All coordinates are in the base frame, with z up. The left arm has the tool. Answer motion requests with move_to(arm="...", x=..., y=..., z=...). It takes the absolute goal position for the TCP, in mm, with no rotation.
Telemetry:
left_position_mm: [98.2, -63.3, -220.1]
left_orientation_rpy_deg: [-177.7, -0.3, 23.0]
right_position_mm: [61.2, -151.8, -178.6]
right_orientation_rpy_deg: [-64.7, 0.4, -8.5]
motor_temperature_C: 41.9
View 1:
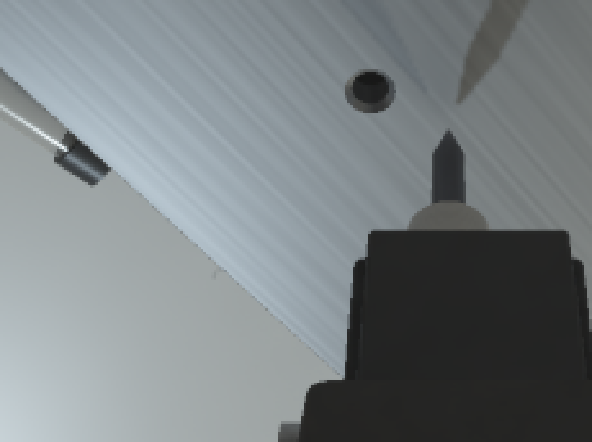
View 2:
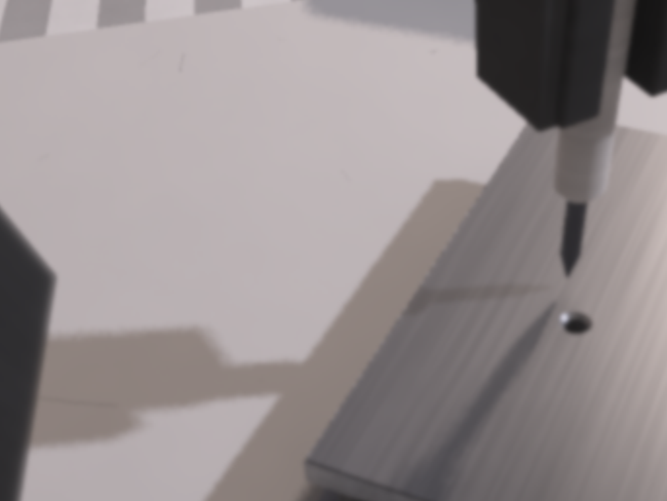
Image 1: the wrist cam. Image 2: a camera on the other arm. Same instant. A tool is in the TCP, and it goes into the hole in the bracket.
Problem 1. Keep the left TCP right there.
move_to(arm="left", x=98.2, y=-63.3, z=-220.1)
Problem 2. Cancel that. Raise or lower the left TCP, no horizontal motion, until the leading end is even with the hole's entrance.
move_to(arm="left", x=98.2, y=-63.3, z=-222.4)
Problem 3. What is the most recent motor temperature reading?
41.9 C
